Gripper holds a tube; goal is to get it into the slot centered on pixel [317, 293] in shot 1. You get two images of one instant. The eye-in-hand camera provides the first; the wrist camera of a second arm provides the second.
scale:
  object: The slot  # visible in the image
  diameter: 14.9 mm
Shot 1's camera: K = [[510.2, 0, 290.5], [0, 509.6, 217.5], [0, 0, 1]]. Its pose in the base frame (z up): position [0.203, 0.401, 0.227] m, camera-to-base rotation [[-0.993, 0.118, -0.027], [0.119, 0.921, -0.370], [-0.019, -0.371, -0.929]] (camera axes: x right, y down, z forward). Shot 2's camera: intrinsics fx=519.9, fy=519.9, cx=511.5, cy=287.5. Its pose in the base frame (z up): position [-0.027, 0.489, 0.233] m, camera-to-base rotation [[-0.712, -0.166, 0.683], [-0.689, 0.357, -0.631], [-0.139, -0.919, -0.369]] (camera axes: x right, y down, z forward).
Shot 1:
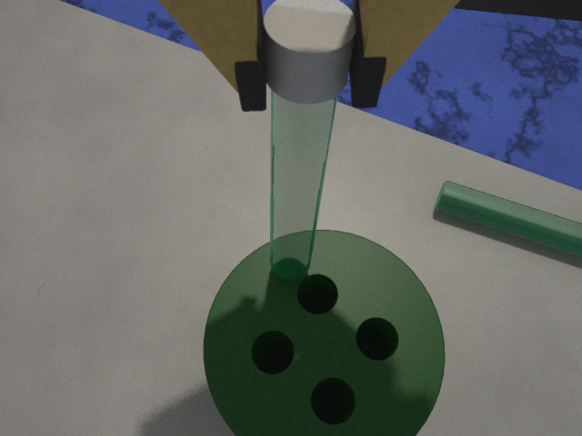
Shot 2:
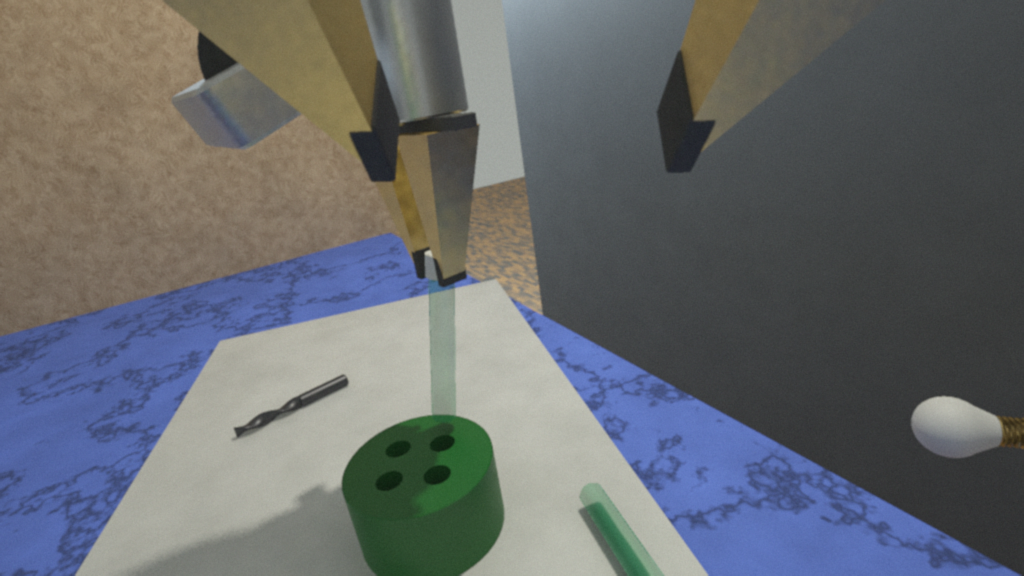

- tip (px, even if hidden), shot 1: (290, 262)
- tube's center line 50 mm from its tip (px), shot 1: (297, 180)
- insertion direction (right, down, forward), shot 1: [0.02, 0.37, 0.93]
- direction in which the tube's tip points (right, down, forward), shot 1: [-0.04, 0.52, 0.85]
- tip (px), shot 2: (444, 416)
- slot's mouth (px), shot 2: (442, 443)
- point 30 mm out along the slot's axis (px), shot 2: (432, 399)
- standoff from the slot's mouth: 8.6 mm
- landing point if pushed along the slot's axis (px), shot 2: (446, 428)
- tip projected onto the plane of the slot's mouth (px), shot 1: (290, 269)

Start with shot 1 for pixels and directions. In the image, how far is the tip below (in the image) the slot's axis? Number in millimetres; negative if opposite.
-9.2

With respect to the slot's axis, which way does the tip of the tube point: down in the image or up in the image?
down

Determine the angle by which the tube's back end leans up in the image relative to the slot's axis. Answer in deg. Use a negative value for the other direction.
10

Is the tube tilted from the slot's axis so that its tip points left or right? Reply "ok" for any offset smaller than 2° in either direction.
left

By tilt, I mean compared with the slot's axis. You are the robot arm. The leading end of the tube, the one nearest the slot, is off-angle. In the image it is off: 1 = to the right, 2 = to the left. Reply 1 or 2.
2

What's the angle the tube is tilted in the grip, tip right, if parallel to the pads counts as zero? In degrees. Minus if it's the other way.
-4

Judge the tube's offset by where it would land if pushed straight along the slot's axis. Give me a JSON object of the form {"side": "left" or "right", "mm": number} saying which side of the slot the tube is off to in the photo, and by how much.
{"side": "left", "mm": 9.7}

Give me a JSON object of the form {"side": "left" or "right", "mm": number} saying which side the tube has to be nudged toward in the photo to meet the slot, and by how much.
{"side": "right", "mm": 9.7}

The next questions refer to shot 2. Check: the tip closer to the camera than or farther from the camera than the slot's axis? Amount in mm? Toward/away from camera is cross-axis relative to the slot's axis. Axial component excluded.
farther, 12.6 mm

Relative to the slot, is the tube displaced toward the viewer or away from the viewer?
Away from the viewer

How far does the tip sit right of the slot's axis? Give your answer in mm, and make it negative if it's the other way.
4.3

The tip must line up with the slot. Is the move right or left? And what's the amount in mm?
left, 4.3 mm
